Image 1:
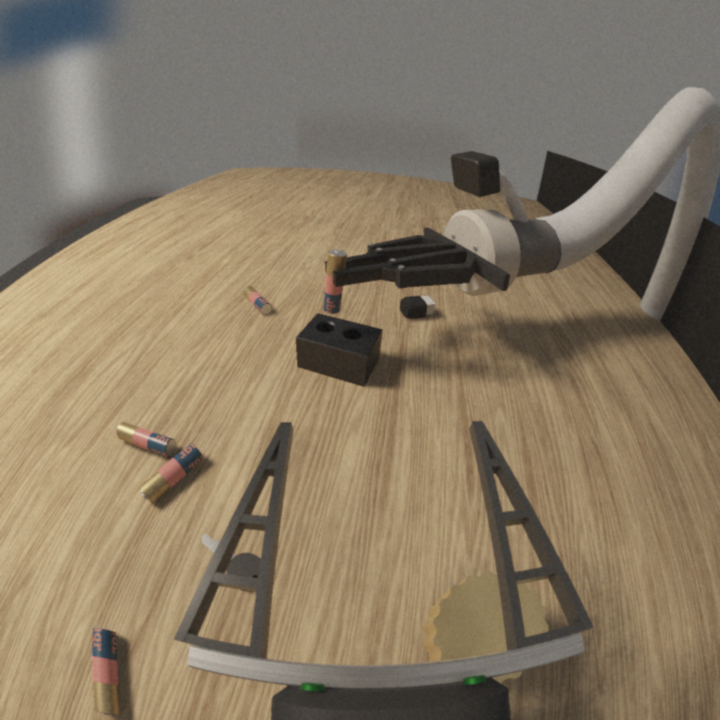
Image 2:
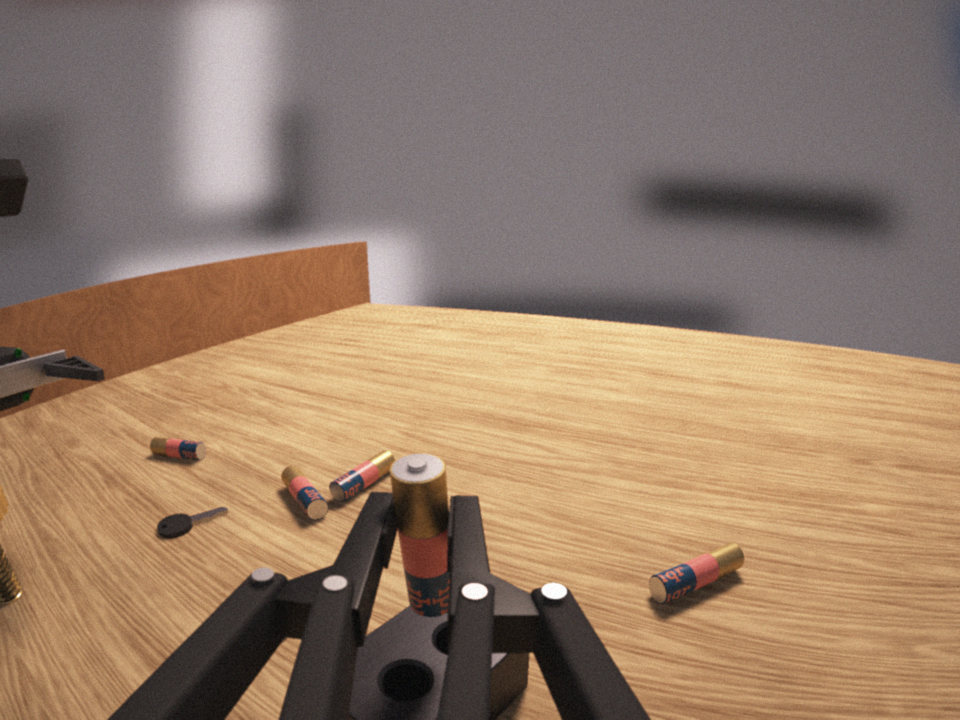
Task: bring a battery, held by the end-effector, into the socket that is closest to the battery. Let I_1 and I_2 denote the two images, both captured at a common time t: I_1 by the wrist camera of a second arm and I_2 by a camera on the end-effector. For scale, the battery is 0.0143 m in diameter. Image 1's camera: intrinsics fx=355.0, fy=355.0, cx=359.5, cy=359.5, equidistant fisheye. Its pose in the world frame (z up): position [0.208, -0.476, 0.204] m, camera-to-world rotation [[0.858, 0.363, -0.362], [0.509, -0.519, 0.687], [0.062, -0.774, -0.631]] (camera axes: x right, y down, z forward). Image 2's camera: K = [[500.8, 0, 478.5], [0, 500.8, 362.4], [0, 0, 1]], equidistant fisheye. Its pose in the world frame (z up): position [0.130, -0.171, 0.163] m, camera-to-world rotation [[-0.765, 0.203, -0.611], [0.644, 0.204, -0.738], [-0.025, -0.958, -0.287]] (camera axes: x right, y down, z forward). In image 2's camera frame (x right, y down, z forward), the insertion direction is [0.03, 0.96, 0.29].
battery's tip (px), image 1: (331, 309)
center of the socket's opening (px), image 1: (325, 326)
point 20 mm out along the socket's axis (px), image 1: (326, 306)
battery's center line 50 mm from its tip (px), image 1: (337, 252)
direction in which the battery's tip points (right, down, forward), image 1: [-0.13, 0.78, 0.61]
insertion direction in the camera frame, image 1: [-0.06, 0.77, 0.63]
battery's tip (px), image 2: (432, 600)
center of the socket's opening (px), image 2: (457, 637)
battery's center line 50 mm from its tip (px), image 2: (417, 466)
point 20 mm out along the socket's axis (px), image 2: (454, 595)
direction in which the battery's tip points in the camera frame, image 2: [0.02, 0.93, 0.36]
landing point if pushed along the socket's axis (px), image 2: (437, 643)
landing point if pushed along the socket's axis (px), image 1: (331, 330)
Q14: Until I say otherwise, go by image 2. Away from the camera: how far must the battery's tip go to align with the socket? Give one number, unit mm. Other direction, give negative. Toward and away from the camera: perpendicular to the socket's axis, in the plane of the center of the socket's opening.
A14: 2.2
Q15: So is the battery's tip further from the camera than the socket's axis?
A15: no
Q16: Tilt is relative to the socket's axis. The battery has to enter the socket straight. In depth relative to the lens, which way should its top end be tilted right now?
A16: Away from the lens
